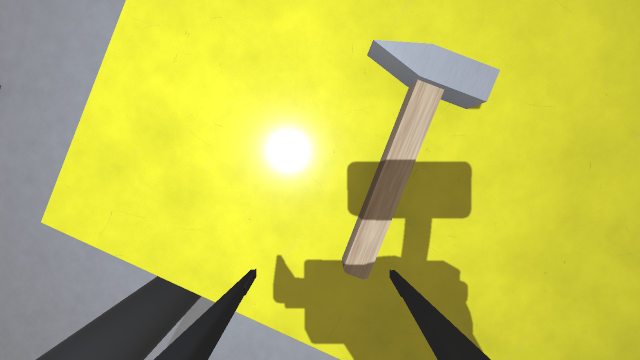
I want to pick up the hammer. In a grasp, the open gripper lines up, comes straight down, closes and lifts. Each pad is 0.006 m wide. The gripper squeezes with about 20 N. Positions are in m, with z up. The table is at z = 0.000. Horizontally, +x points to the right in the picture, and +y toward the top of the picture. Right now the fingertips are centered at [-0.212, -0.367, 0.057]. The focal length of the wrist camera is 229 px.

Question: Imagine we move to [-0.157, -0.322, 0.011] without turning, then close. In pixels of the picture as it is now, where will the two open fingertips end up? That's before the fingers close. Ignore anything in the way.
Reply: [328, 202] and [435, 202]

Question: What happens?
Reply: It swings in the fingers, since they grip too far from its center of mass.

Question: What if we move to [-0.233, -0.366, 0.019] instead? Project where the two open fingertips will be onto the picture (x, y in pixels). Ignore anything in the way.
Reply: [245, 251] and [354, 251]

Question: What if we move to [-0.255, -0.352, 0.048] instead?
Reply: [204, 247] and [330, 247]

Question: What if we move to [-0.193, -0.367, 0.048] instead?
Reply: [284, 267] and [410, 267]

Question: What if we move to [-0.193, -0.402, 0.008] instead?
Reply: [291, 283] and [393, 283]

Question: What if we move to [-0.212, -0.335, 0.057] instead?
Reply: [255, 230] and [390, 230]

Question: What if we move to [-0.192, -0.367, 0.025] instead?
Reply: [289, 255] and [401, 256]
